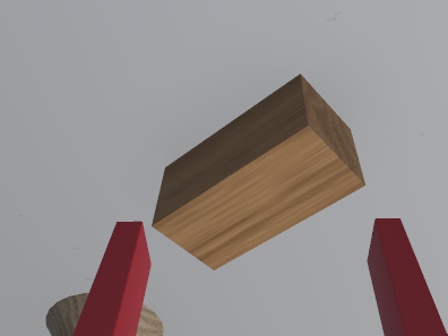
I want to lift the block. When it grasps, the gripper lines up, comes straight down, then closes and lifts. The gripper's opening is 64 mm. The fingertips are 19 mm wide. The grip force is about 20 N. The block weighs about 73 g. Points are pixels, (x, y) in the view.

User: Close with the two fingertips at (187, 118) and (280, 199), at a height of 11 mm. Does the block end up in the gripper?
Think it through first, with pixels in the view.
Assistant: Way in: clear.
The fingers overlap it by 27 mm from their tips.
Width at the pads: 38 mm
Once gripped, the pads press on it head-on.
Weight: about 73 g
Center of mass: (255, 175), 6 mm horizontally from the middle of where it's gripped
The pads can hold that.
Answer: Yes.
